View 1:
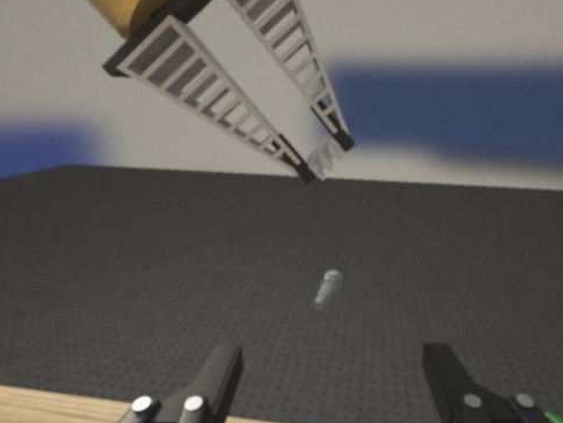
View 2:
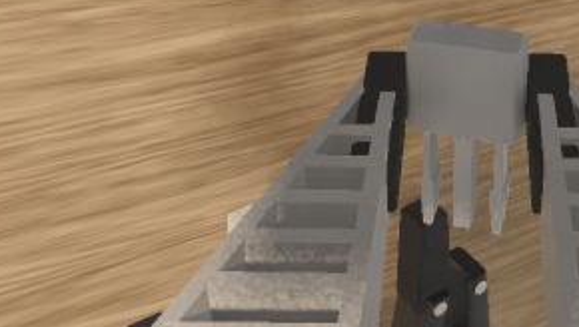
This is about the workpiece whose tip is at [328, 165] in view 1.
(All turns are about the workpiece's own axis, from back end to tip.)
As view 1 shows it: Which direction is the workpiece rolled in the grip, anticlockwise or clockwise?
Anticlockwise
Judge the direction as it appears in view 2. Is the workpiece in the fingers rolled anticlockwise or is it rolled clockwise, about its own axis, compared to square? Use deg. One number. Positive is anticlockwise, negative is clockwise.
-11
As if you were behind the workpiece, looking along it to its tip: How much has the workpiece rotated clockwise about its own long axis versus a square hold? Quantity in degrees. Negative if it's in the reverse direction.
11
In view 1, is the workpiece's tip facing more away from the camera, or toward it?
Toward
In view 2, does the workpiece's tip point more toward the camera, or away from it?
Away
